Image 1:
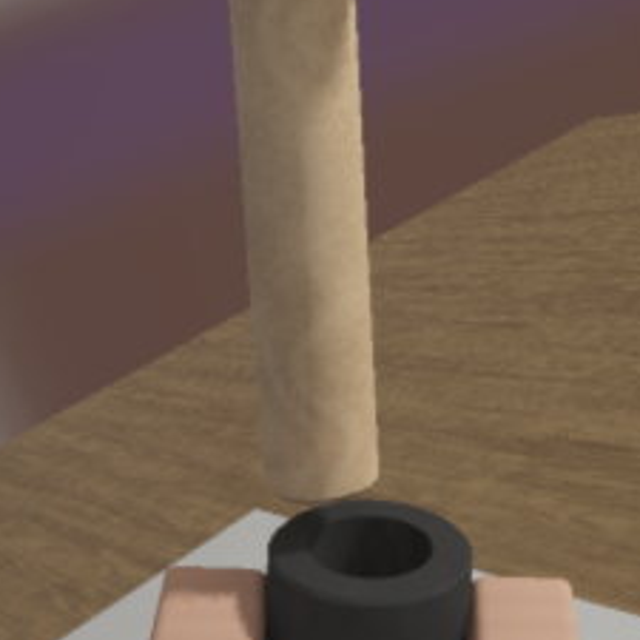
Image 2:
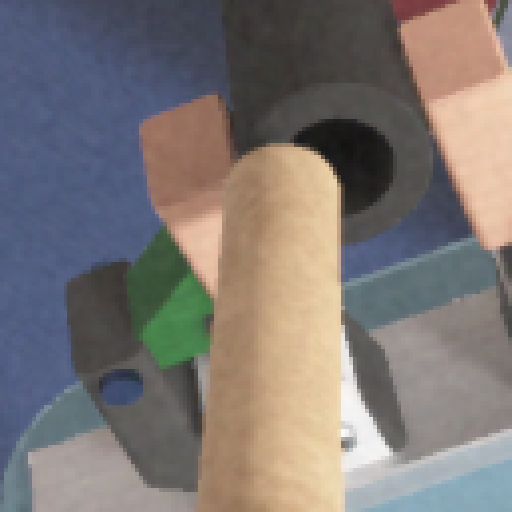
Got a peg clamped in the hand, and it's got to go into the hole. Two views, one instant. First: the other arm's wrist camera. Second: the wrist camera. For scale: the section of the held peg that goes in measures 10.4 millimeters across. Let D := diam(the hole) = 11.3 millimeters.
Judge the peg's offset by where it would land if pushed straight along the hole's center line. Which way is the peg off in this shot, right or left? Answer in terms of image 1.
It's off to the left.
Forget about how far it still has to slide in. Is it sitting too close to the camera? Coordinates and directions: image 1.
No
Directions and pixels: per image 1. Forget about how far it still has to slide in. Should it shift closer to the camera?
Yes
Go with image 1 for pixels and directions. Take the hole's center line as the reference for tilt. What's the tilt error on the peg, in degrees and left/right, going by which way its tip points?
5° right
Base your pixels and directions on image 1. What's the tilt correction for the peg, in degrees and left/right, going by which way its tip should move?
5° left
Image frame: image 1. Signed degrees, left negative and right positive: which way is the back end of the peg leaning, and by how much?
-5°
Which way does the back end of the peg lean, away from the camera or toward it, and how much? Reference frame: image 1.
Away from the camera, 2 degrees.
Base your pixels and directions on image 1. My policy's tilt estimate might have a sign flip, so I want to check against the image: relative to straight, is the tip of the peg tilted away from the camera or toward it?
The tip is tilted toward the camera.
